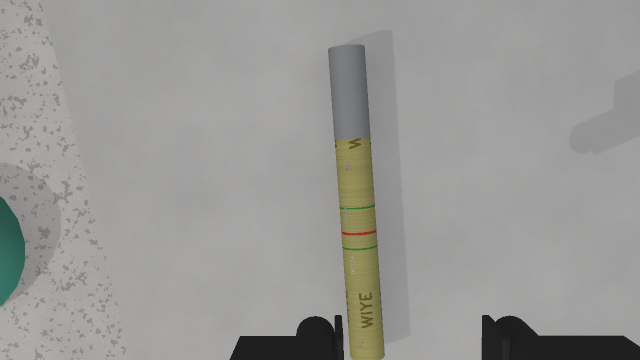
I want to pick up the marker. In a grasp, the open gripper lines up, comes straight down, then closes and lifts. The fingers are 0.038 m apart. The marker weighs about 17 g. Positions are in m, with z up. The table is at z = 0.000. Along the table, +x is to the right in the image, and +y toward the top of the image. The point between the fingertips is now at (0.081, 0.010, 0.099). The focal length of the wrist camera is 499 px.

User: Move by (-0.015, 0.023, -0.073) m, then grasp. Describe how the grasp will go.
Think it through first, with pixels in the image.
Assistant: Open fingertips: (301, 213) and (393, 212)
Their height above the table: 0.027 m
Way in: clear.
Between the pads: nothing. They close 0.011 m short of it.
Answer: The fingers miss it, and close on air.
